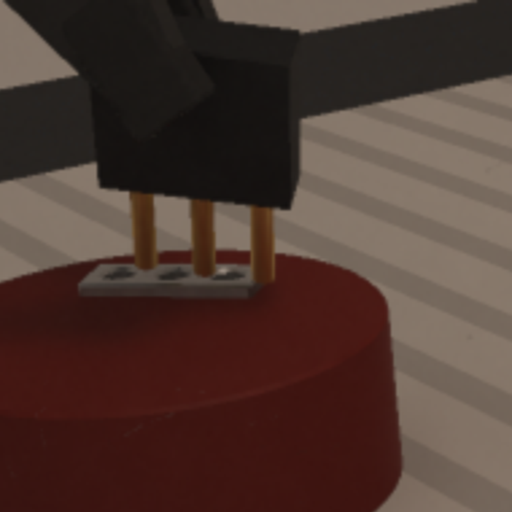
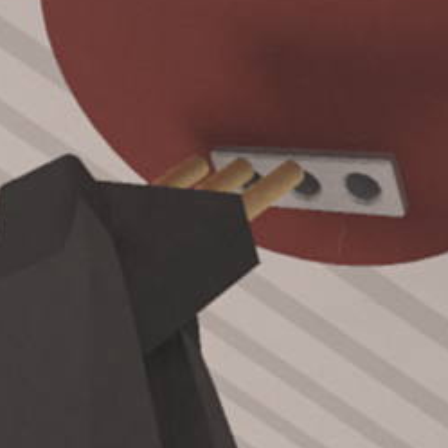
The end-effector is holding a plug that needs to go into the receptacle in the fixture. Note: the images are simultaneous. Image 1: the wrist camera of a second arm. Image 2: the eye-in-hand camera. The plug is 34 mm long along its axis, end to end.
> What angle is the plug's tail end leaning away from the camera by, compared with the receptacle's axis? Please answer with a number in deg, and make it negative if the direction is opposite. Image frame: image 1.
-17
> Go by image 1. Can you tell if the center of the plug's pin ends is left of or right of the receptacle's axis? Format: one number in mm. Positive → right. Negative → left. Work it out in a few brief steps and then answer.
Tip at (204, 270), receptacle at (173, 273)
Gap along the axis ≈ 1.8 mm
Pushed straight in, it lands at (206, 283)
Its miss has a component of 31.6 px right
Scale that way ≈ 7.29 px/mm
Offset = 31.6 / 7.29 = 4.3 mm
Answer: +4.3
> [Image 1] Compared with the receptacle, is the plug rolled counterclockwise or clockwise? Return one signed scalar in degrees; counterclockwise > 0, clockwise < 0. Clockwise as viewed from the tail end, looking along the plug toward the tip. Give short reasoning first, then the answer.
Across its tip, its midline runs from (135, 262) to (273, 278)
Matched to the receptacle, that would run from (137, 258) to (271, 282)
So it's rolled about 7° counterclockwise
Answer: +7
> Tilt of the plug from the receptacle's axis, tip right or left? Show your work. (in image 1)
Tip at (204, 270)
30 mm back along its center line: (195, 64)
If it were straight, that would be at (172, 40)
The difference has a component of 19.5 px right
At about 7.96 px/mm, that's 19.5 / 7.96 = 2.4 mm
Its tail end leans asin(2.4 / 30) = 5° that way, so its tip points left
Answer: Left
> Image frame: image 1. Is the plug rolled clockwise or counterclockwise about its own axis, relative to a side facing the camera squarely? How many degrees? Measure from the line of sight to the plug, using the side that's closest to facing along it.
Clockwise, 11 degrees
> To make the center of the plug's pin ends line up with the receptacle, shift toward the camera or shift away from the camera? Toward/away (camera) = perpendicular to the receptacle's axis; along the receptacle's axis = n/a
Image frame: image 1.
Away
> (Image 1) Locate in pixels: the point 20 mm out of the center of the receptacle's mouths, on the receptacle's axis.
(151, 127)
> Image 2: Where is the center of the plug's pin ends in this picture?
(244, 168)
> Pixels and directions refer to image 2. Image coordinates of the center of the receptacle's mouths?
(301, 185)
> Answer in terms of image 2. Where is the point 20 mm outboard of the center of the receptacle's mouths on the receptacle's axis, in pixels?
(236, 299)
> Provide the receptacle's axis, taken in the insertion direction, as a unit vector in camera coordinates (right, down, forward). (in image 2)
[0.49, -0.72, 0.49]
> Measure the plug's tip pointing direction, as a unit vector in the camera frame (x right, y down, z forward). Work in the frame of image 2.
[0.70, -0.50, 0.50]
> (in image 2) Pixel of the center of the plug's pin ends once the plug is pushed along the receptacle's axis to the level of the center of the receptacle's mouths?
(250, 158)
